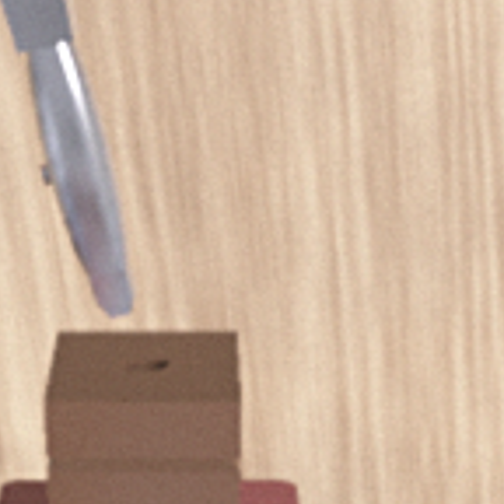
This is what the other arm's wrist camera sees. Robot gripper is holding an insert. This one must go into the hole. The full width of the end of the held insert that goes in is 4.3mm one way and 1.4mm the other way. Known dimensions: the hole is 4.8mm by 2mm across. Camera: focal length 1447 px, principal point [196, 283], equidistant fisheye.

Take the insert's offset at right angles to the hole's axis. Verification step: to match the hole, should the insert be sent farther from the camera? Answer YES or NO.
YES
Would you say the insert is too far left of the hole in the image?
Yes
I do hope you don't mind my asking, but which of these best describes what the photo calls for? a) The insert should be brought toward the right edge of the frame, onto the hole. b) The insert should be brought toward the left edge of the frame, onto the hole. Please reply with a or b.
a
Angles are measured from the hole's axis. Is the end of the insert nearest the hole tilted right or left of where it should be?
right
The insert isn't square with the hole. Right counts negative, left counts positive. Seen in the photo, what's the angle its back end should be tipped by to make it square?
-12°
